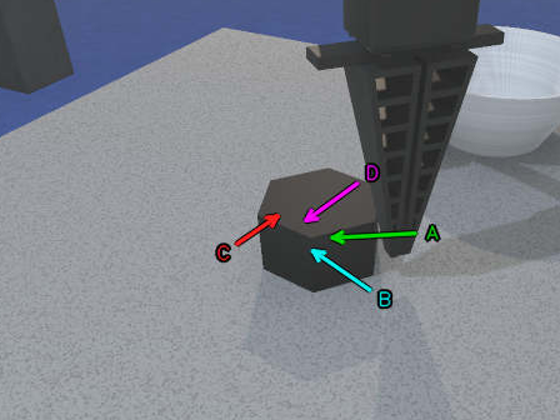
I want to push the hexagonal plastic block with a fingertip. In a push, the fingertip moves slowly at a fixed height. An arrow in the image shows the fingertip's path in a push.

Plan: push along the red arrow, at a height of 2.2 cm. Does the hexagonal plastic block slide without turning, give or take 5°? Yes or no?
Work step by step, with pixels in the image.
The push goes from (237, 243) to (277, 216).
In the image, it goes mostly right.
The center of mass is at (321, 227).
The push's line passes above the center of mass.
Pushing right, above the center of mass, turns it clockwise.
Answer: No
